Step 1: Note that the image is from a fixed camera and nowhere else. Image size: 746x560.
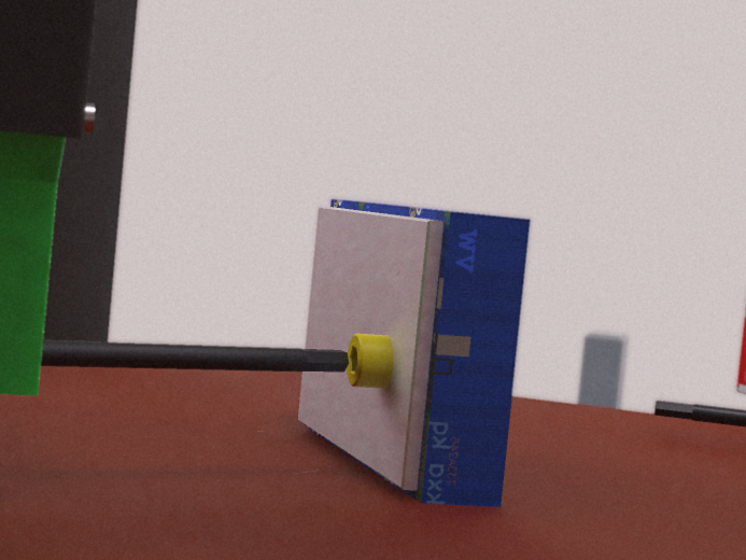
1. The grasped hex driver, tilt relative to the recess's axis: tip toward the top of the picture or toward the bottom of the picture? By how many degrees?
up, 2 degrees

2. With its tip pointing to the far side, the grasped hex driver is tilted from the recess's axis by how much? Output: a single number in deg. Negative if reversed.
19

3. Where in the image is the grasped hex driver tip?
(343, 361)

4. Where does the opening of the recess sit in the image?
(353, 359)

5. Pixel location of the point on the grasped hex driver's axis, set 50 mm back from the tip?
(114, 354)

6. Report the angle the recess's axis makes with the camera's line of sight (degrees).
74 degrees

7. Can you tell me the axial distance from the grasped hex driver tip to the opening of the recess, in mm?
2.1 mm

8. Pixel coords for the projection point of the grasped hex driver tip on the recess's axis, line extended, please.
(342, 359)

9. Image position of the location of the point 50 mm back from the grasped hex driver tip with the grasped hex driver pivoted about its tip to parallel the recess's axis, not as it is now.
(87, 343)

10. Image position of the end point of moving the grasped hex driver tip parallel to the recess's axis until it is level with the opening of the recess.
(354, 361)
